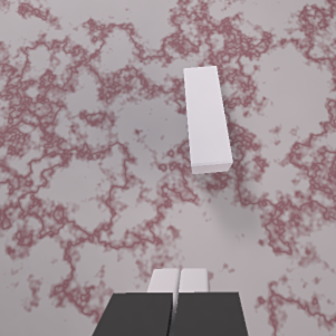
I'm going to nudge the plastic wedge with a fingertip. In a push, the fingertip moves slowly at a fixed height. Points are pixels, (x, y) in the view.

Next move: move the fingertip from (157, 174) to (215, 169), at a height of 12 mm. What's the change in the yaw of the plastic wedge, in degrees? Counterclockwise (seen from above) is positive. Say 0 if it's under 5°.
42
